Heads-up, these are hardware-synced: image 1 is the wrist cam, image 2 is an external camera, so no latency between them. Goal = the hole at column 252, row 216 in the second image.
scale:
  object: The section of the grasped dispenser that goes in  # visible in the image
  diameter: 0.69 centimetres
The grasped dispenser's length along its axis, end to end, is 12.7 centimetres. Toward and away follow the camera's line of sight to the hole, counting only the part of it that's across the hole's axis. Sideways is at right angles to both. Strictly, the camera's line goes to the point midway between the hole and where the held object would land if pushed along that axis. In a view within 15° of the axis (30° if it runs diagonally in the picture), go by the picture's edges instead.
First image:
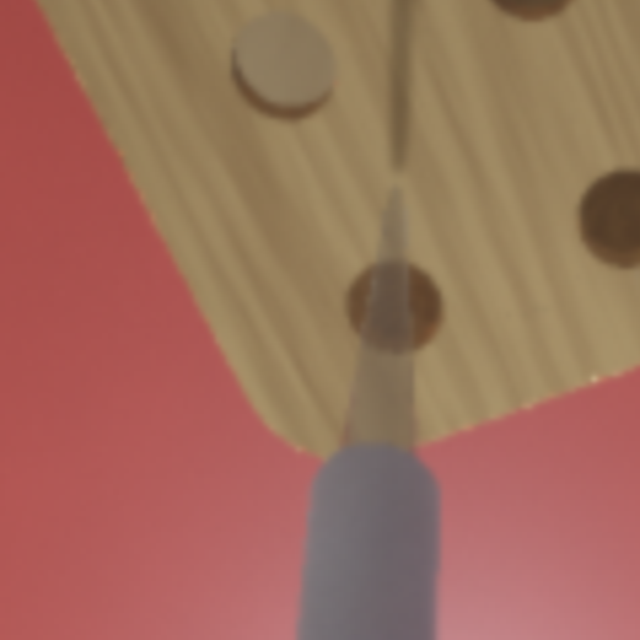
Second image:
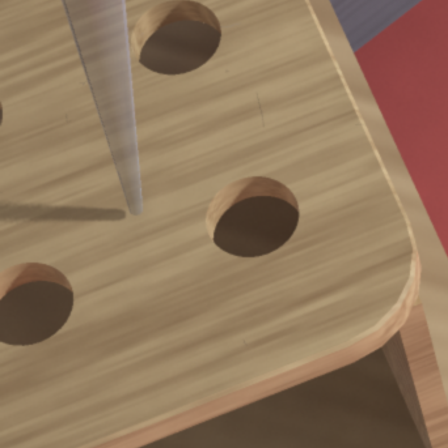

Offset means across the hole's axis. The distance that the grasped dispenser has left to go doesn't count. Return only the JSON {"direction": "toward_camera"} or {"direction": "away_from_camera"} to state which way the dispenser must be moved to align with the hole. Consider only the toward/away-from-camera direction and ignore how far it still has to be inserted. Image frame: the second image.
{"direction": "toward_camera"}
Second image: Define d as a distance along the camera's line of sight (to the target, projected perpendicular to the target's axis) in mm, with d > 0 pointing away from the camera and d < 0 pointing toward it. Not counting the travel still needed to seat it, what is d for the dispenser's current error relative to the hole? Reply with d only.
5.0
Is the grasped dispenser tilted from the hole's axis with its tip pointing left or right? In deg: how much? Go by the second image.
Left, 6 degrees
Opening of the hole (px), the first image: x=395, y=307
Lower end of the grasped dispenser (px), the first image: x=396, y=192
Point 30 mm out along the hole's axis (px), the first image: x=375, y=455
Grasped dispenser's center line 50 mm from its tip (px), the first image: x=375, y=510
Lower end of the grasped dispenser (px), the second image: x=136, y=209
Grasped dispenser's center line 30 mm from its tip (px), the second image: x=101, y=39
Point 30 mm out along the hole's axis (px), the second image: x=194, y=53
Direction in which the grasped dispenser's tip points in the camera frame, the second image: [-0.07, 0.46, 0.89]
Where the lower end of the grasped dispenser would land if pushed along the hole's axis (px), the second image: x=138, y=215
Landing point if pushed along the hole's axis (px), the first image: x=397, y=187
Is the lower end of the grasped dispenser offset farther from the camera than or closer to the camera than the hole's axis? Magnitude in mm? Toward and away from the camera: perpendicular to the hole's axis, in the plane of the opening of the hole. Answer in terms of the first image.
Closer, 11.8 mm
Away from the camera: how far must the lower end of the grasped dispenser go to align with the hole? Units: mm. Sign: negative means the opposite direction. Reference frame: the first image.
11.8
